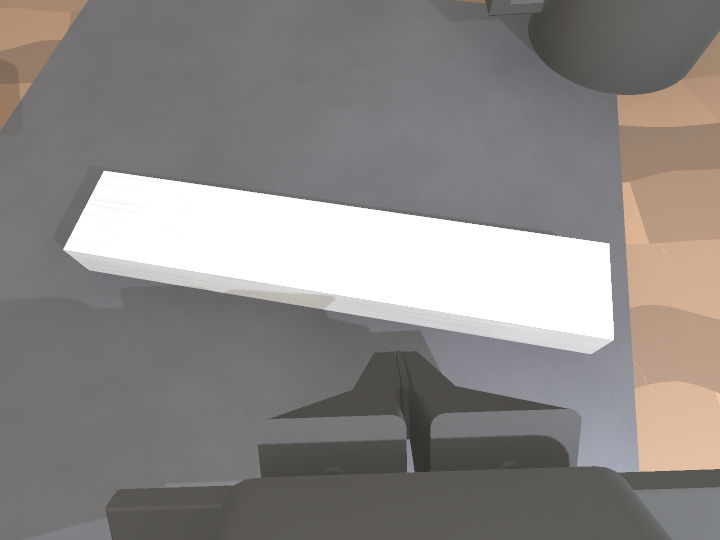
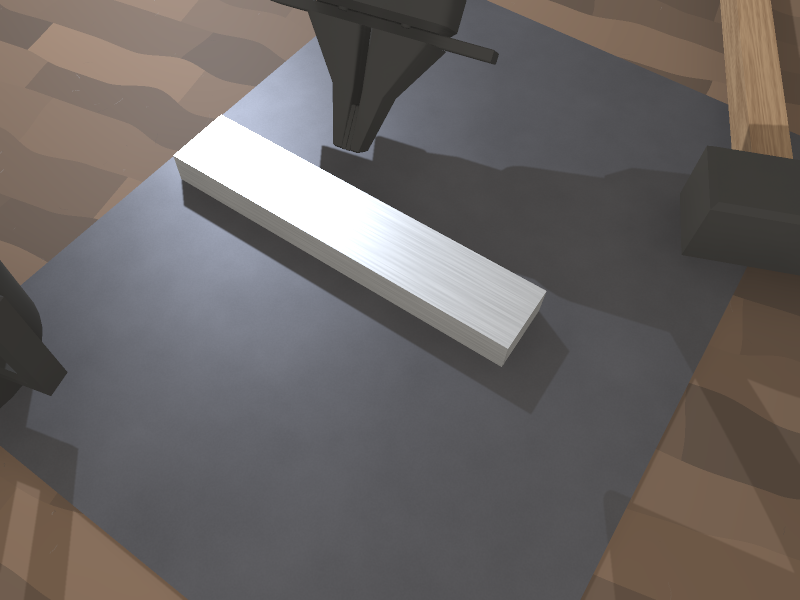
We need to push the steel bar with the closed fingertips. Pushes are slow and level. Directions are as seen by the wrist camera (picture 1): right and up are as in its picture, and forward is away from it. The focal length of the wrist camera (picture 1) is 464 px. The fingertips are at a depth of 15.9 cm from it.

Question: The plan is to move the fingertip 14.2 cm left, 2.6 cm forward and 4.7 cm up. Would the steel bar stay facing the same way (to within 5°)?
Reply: Yes

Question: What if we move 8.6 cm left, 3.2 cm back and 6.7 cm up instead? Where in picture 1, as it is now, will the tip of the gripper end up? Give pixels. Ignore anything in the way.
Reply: [89, 155]

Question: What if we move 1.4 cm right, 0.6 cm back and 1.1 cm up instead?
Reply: [438, 346]

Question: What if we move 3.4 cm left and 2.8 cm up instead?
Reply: [297, 293]
